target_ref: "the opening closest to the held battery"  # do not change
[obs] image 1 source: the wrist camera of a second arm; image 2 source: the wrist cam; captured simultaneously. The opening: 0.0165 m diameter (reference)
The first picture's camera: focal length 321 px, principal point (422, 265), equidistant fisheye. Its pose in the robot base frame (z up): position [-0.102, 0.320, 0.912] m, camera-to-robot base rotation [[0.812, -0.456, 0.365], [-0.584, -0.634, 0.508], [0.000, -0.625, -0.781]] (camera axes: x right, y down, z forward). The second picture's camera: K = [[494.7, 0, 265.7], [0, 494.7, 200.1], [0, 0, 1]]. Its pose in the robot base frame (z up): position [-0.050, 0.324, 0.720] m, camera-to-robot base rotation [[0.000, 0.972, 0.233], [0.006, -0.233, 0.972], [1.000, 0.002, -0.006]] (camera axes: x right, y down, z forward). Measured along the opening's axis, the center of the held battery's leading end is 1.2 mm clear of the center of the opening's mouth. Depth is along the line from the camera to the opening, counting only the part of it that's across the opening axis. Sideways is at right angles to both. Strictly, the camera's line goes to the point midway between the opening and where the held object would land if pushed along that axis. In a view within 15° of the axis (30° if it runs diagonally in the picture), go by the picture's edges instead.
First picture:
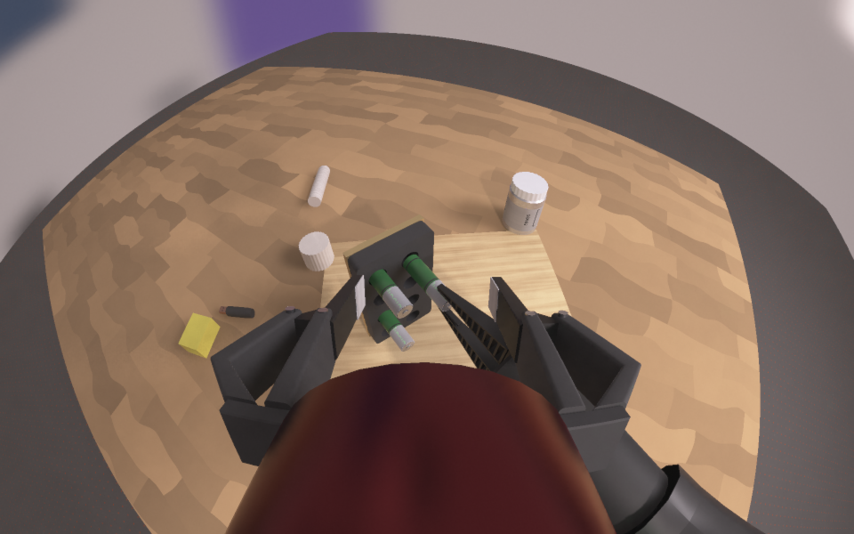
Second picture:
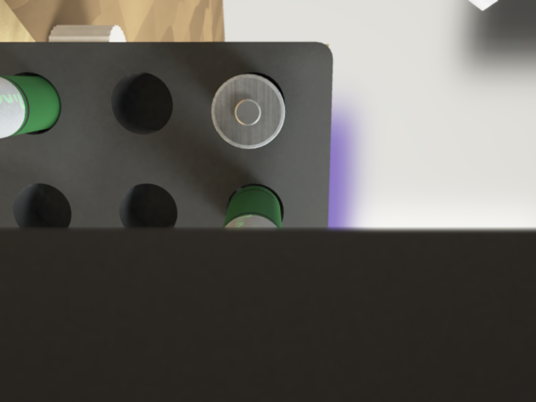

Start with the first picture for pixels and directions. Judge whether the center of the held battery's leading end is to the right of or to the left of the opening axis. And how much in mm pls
Left, 1 mm
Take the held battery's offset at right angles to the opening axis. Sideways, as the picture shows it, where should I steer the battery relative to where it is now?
Further right
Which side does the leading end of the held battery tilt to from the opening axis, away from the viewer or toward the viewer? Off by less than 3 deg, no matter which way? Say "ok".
ok
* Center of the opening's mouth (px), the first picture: (410, 259)
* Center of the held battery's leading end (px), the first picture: (410, 261)
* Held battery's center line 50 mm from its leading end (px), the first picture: (449, 304)
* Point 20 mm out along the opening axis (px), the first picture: (425, 276)
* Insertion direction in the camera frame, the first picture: [-0.58, -0.63, 0.51]
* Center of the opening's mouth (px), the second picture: (254, 212)
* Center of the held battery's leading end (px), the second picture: (254, 210)
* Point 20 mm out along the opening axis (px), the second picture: (252, 233)
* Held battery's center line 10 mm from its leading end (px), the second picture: (253, 220)
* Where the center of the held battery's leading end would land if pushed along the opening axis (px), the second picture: (254, 209)
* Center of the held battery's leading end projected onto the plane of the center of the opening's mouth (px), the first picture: (409, 260)
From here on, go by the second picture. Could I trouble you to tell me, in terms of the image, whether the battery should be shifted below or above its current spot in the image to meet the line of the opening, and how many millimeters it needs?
Below, 1 mm
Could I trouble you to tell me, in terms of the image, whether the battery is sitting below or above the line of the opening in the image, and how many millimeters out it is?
Above, 1 mm
